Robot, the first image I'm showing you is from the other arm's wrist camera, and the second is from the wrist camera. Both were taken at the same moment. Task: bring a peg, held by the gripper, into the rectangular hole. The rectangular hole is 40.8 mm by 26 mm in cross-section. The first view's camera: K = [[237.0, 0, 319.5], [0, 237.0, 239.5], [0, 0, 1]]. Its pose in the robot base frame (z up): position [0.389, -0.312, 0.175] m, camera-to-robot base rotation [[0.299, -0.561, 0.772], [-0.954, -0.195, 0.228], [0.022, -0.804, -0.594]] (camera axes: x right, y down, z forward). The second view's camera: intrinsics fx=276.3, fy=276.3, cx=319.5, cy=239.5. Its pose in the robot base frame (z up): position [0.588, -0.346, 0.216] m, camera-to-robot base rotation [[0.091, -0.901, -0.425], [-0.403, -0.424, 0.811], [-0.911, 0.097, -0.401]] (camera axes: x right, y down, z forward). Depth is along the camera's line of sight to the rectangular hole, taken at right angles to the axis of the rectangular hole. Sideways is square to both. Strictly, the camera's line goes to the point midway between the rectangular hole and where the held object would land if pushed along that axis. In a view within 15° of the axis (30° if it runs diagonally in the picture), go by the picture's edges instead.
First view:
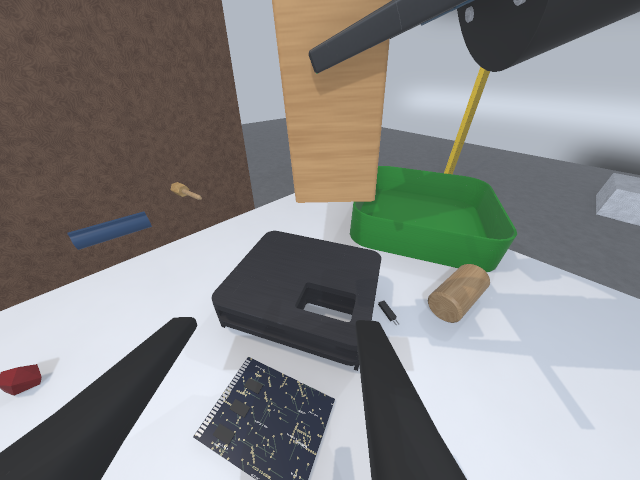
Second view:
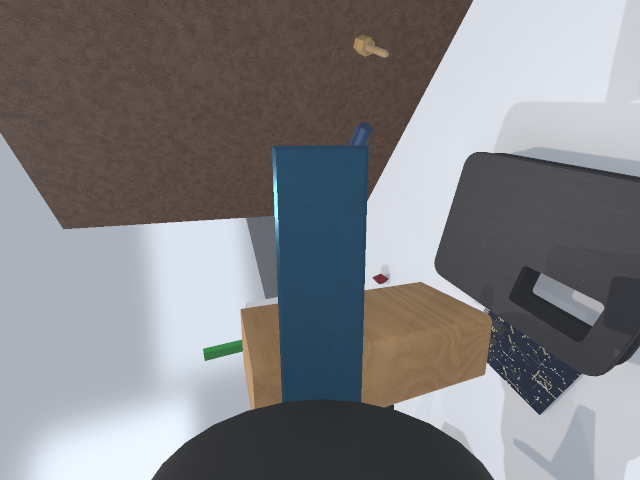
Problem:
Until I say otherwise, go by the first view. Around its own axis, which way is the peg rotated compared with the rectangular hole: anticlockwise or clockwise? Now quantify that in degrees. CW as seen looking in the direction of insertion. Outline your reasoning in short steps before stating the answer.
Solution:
Across its leading end, its midline runs from (298, 192) to (372, 190)
Matched to the rectangular hole, that would run from (300, 188) to (372, 194)
So it's rolled about 15° anticlockwise
Answer: 15° anticlockwise
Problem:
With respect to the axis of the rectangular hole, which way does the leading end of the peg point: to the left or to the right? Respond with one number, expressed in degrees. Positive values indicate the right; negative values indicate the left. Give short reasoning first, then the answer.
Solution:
Leading end at (334, 191)
50 mm back along its center line: (333, 82)
If it were straight, that would be at (341, 82)
The difference has a component of 8.5 px to the left
At about 2.35 px/mm, that's 8.5 / 2.35 = 3.6 mm
Its back end leans asin(3.6 / 50) = 4° that way, so its leading end points to the right
Answer: 4
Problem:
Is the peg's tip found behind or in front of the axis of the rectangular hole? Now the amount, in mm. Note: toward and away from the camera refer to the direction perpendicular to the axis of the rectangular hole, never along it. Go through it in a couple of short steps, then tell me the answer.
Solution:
The first view: leading end at (334, 191), rectangular hole at (326, 300)
The second view: leading end at (447, 323), rectangular hole at (550, 301)
Let g be the gap along the axis, d the offset away from the first view's camera, and s the offset to the right in the first view
s ≈ 1.0 mm
In the first view it looks 58.4 mm out along the axis: 0.63 g + 0.77 d = 58.4
In the second view it looks 37.6 mm out along the axis: 0.51 g - 0.58 d - 0.64 s = 37.6
Solving: g = 83.5 mm, d = 7.5 mm
Answer: 7.5 mm behind
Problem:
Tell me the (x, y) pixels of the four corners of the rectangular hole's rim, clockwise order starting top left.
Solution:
(306, 281), (357, 294), (350, 322), (293, 307)
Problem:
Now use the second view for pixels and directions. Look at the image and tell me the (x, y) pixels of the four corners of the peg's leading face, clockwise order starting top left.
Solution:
(418, 280), (492, 316), (484, 378), (414, 327)
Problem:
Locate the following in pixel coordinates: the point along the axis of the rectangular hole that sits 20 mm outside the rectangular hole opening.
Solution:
(528, 308)
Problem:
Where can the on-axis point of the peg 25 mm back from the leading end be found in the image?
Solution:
(399, 333)
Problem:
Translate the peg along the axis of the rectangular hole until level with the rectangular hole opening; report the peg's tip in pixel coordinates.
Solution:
(554, 290)
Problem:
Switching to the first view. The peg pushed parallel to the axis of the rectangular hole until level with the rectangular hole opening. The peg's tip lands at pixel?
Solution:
(328, 293)
